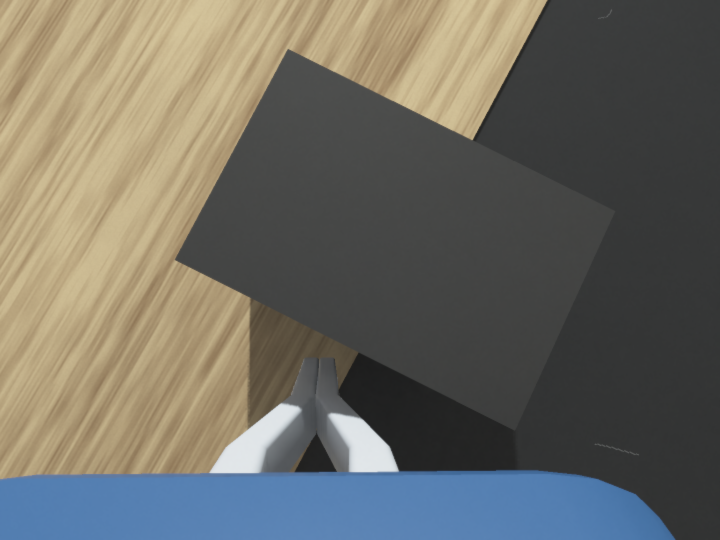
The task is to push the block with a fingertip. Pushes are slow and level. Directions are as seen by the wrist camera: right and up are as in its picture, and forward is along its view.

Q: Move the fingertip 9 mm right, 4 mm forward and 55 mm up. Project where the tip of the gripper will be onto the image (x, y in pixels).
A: (349, 210)

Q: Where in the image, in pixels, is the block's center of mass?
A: (385, 251)

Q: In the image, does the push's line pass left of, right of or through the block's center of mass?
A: Left of it

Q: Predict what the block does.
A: It slides, and turns clockwise by about 20° (seen from above).

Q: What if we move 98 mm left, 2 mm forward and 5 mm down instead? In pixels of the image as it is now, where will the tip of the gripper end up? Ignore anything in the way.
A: (24, 391)

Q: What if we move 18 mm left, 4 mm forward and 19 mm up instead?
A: (267, 317)

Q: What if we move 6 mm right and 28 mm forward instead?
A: (341, 358)

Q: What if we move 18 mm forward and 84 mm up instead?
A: (325, 137)
